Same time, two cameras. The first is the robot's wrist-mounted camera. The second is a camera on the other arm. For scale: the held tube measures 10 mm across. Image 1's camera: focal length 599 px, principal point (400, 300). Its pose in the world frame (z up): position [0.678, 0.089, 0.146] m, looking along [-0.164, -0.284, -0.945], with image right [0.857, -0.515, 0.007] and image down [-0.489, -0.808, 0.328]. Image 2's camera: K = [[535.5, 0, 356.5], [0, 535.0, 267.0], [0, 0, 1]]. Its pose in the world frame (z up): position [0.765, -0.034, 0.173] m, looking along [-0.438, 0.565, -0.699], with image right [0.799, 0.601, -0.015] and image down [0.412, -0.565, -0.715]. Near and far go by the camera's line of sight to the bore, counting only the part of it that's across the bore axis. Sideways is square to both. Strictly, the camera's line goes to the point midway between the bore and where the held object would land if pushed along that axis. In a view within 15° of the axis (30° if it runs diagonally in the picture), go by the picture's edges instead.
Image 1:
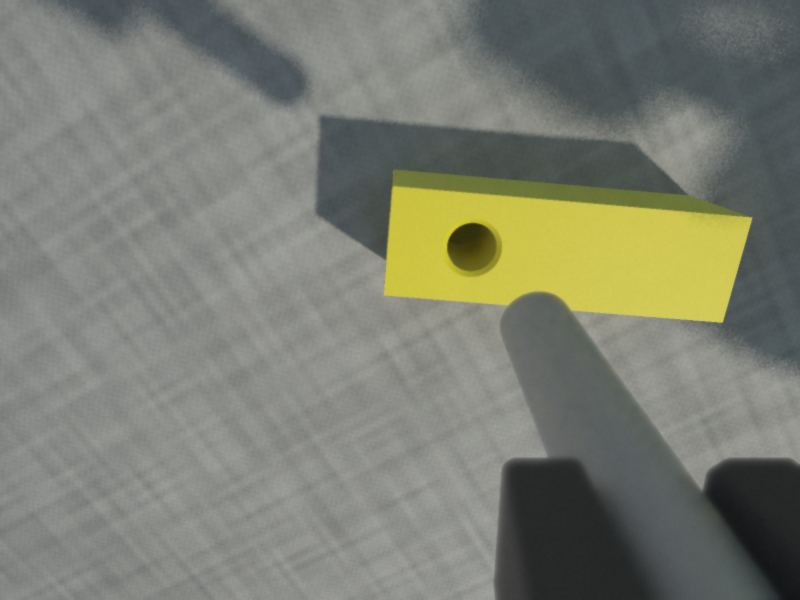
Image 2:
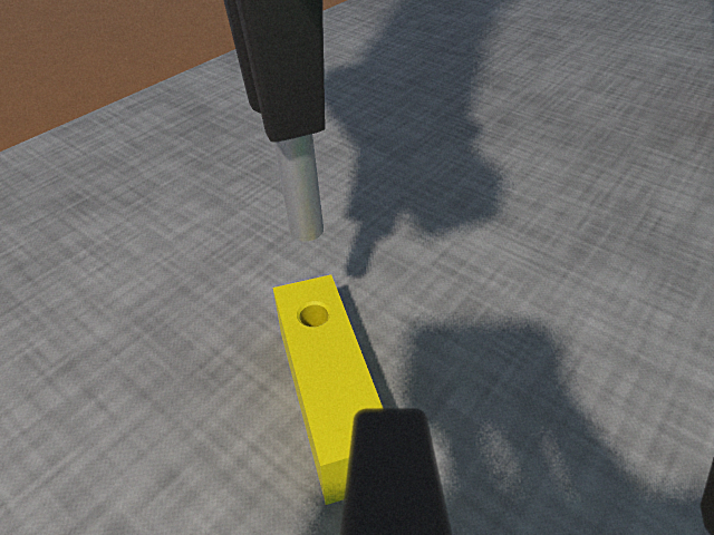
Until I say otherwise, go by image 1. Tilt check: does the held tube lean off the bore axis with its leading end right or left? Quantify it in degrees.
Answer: 1 degree right
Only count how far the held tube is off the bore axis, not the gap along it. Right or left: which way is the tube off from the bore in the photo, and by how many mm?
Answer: Right, 3.1 mm
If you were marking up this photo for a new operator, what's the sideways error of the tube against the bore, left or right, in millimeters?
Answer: Right, 3.1 mm
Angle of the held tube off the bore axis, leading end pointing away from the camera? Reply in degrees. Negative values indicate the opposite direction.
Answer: -2
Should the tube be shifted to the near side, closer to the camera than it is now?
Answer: Yes
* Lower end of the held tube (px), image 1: (536, 325)
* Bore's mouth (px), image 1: (472, 248)
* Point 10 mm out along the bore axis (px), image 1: (478, 261)
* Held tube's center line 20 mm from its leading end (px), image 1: (576, 400)
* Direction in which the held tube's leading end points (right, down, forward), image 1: [0.00, -0.36, 0.93]
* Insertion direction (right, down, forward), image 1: [-0.01, -0.33, 0.94]
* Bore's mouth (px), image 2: (313, 313)
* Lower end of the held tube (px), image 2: (306, 230)
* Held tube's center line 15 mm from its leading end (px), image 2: (300, 189)
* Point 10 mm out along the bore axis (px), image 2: (311, 294)
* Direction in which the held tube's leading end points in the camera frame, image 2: [0.05, 0.71, 0.71]
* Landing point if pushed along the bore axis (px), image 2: (316, 321)
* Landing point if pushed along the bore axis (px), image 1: (490, 249)
